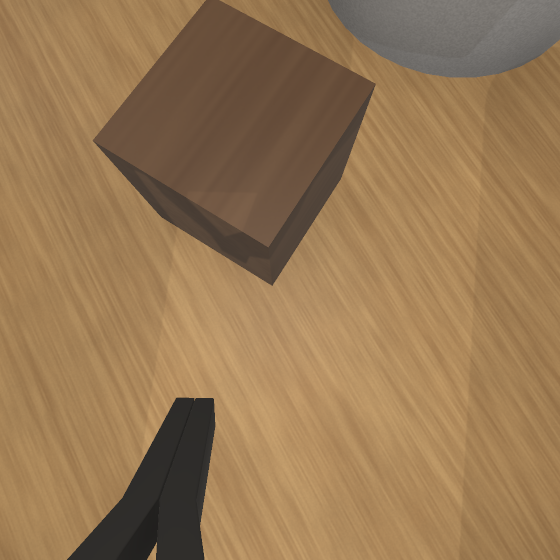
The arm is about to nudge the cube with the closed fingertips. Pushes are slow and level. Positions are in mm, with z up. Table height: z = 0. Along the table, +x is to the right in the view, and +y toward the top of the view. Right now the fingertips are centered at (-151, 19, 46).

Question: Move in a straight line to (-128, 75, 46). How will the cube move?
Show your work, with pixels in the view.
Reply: The push goes from (195, 412) to (280, 219).
In the view, it goes mostly up.
The center of mass is at (246, 164). Projected to the push's height, it's at (241, 136).
The push's line passes right of the center of mass.
Pushing up, right of the center of mass, turns it counterclockwise.
Answer: It slides, and turns counterclockwise by about 15° (seen from above).

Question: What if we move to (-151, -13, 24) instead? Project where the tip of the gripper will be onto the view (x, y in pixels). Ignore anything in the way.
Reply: (207, 506)

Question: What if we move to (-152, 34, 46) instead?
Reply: (194, 359)
